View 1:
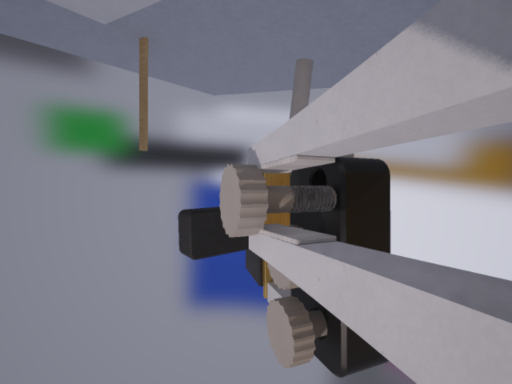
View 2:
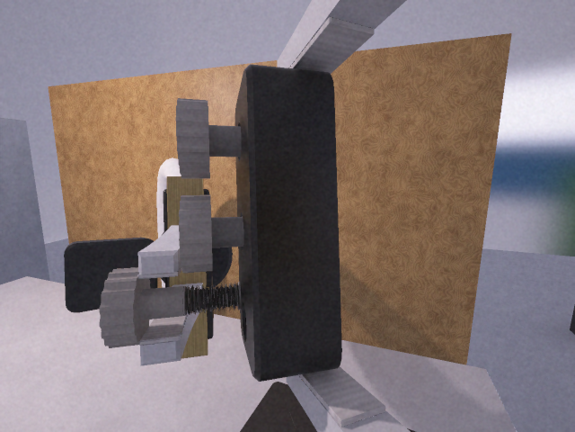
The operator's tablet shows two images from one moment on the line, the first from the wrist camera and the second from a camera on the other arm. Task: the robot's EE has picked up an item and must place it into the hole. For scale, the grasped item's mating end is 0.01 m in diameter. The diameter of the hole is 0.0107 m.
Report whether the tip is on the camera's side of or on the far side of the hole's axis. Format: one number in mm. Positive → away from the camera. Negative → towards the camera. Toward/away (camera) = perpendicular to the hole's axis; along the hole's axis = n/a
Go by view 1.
-7.8

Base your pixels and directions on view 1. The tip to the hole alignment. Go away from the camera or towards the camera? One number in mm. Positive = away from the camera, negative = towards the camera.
7.8

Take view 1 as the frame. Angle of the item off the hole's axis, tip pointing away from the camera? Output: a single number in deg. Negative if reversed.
1
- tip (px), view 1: (328, 198)
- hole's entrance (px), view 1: (317, 182)
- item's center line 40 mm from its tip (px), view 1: (229, 200)
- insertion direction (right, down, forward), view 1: [0.93, -0.01, 0.36]
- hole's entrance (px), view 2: (244, 321)
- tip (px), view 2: (240, 295)
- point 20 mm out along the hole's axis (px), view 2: (179, 329)
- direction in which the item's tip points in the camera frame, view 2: [0.97, -0.03, 0.23]
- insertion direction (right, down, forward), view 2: [0.97, -0.03, 0.25]
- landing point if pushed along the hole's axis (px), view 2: (241, 295)
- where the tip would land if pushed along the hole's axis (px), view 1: (329, 198)
